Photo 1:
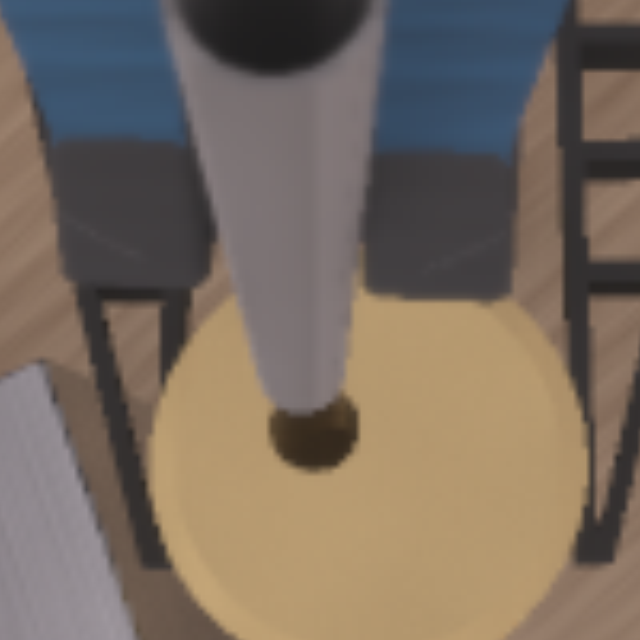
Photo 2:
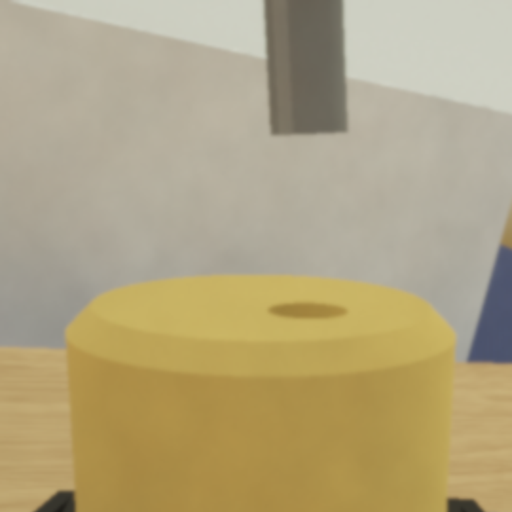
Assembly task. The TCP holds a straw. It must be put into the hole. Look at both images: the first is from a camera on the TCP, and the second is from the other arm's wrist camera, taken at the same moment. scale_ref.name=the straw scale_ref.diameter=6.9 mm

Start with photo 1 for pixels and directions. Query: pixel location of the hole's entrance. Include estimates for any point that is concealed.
[314, 426]
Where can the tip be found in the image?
[301, 369]
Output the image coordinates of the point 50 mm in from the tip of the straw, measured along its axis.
[293, 260]
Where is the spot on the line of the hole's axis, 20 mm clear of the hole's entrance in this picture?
[297, 391]
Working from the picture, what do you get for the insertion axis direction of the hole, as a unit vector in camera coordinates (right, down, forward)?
[0.00, 0.24, 0.97]
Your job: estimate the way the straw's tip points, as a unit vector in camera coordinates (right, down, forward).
[-0.06, 0.20, 0.98]
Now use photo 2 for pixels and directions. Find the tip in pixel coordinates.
[309, 133]
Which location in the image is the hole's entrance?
[307, 310]
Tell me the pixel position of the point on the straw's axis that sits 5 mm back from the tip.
[306, 72]
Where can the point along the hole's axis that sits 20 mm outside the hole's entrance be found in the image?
[310, 84]
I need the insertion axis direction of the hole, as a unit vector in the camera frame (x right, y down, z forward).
[-0.02, 0.93, 0.37]
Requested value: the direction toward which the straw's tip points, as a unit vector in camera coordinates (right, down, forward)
[0.04, 0.94, 0.33]
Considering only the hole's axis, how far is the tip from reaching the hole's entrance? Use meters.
0.0160 m
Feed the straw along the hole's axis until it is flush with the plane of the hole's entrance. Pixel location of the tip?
[307, 315]
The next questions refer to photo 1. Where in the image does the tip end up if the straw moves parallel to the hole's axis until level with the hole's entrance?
[314, 399]
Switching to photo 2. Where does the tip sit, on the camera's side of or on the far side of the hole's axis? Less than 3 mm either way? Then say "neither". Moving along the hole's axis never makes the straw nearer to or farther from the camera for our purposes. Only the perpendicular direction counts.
neither
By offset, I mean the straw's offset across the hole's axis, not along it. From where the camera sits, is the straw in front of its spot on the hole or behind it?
in front
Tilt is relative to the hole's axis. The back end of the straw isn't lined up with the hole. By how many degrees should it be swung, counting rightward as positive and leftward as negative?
+3°
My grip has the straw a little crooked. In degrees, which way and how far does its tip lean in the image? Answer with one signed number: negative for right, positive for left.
-3°
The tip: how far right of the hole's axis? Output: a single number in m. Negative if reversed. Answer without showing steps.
-0.0001
